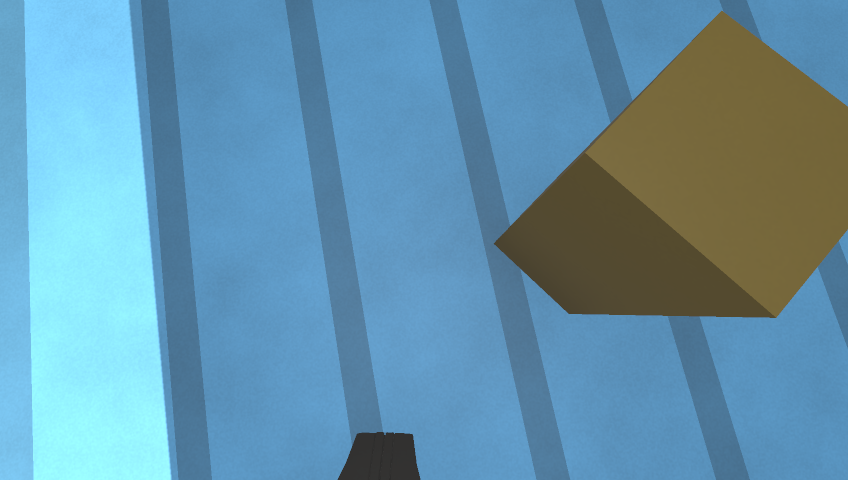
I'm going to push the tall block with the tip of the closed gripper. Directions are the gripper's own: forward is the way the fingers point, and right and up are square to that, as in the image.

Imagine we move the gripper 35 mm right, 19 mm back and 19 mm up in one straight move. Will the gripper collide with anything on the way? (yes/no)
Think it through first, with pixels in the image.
Path of the gripper's tip: [385, 441] to [549, 448]
Height above the table: 7 mm to 34 mm
Nothing is in the way.
Answer: no
